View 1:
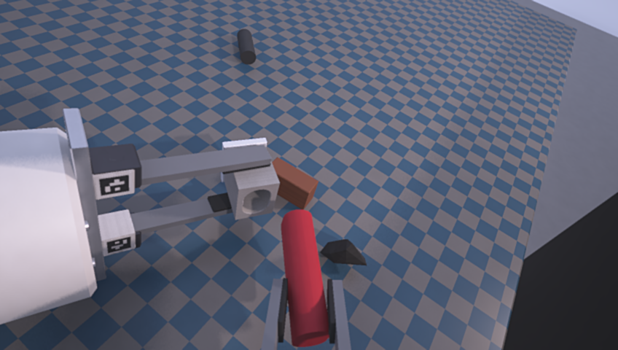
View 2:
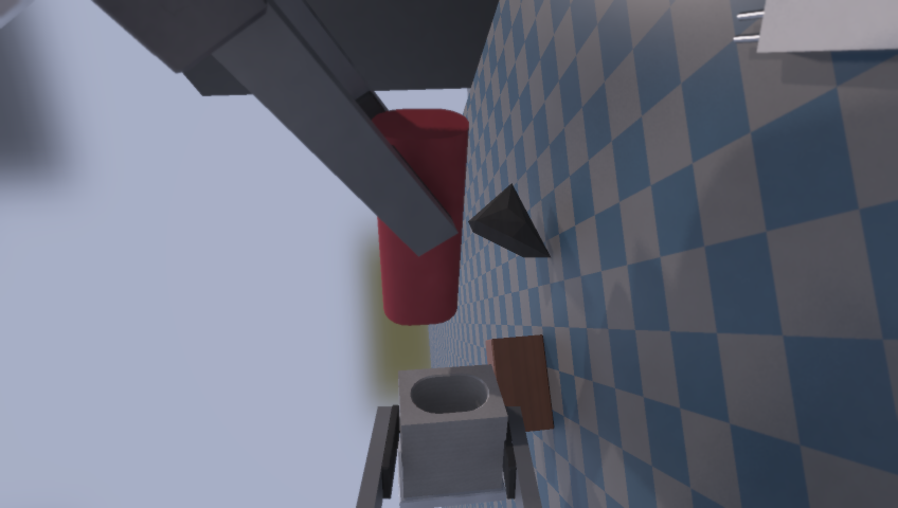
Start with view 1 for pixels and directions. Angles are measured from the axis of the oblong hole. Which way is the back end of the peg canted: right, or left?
It's canted left.
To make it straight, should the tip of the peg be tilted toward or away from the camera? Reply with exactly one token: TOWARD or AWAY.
TOWARD
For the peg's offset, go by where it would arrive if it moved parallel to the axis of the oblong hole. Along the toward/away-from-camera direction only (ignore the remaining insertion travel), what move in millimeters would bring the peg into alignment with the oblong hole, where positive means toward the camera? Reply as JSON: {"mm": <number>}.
{"mm": -2}
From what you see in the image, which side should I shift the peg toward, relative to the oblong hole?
The left
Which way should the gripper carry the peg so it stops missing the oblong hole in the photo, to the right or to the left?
It should carry it to the left.
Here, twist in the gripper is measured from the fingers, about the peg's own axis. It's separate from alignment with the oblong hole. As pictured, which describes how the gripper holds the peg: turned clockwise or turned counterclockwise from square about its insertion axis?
It's held turned clockwise from square.
